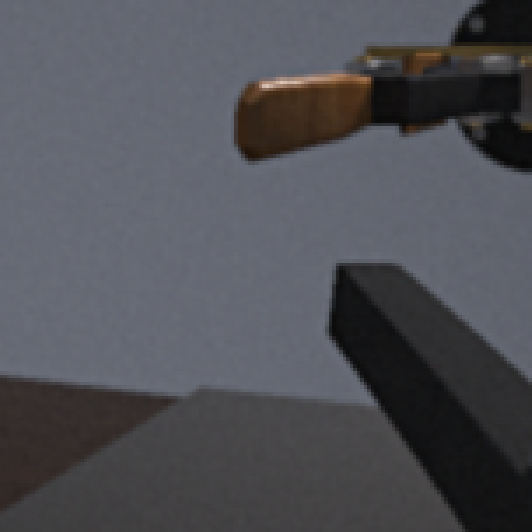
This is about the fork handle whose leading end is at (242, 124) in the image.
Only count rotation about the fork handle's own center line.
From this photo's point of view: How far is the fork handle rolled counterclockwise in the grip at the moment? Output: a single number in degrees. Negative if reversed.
-5
